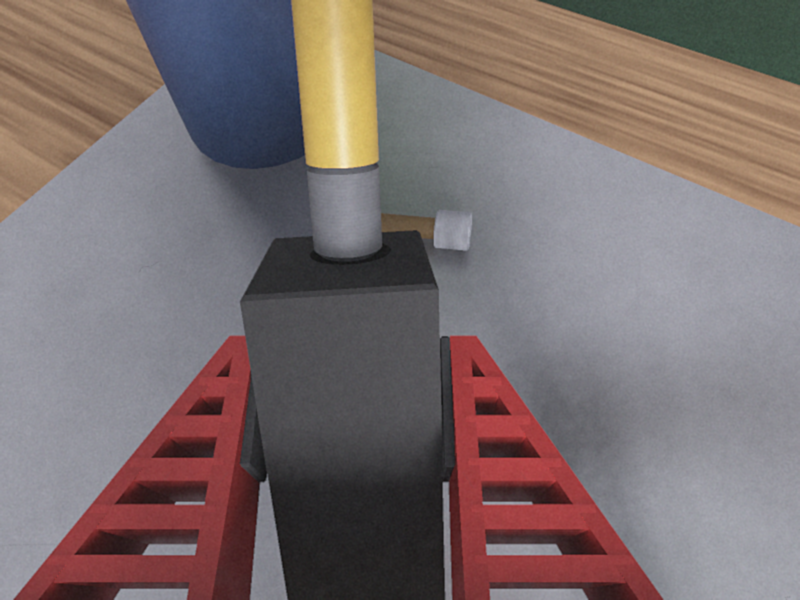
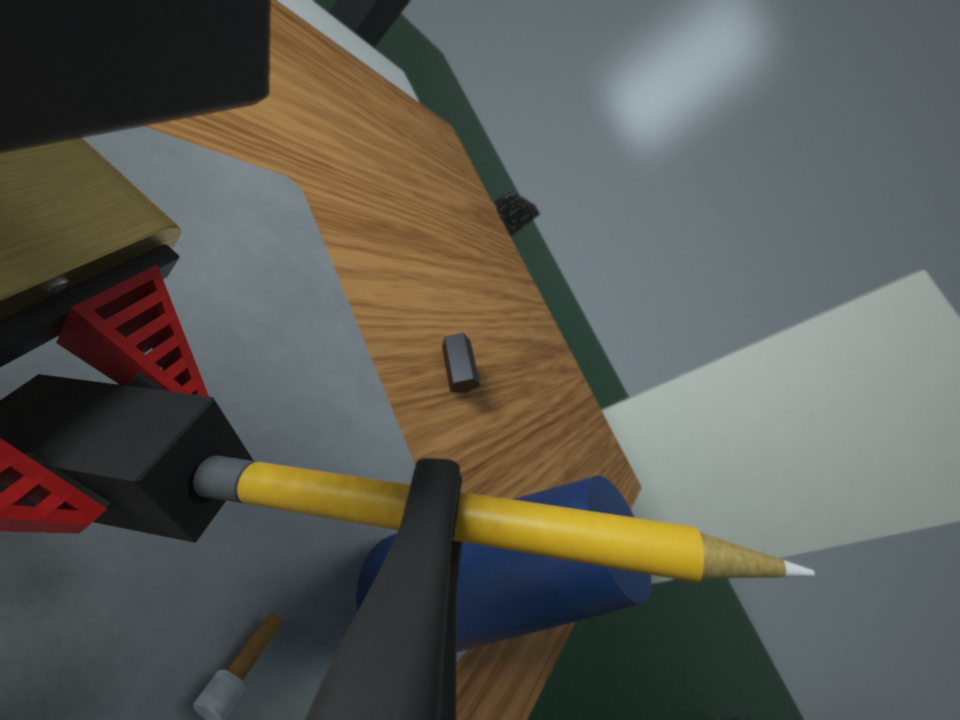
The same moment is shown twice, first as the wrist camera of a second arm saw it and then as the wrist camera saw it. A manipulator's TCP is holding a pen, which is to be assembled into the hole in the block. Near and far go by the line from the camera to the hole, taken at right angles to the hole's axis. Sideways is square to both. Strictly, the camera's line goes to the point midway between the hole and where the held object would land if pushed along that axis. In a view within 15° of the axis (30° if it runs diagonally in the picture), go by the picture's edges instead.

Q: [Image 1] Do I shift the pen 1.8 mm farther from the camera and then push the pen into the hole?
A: No. Swing the pen's rear end 2.7 deg farther from the camera, pivoting on its leading end. Then make that move, and slide it straight in.
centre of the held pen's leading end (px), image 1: [348, 251]
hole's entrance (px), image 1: [350, 251]
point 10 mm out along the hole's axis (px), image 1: [345, 191]
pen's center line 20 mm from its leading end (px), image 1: [340, 123]
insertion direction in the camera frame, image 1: [0.04, 0.93, 0.37]
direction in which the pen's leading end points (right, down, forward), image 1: [0.02, 0.91, 0.41]
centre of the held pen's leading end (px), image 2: [208, 475]
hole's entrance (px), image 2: [208, 479]
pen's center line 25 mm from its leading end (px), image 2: [287, 488]
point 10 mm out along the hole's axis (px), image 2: [240, 484]
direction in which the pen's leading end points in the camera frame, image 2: [-0.97, -0.07, 0.21]
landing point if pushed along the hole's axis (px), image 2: [206, 475]
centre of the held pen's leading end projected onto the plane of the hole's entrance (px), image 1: [348, 255]
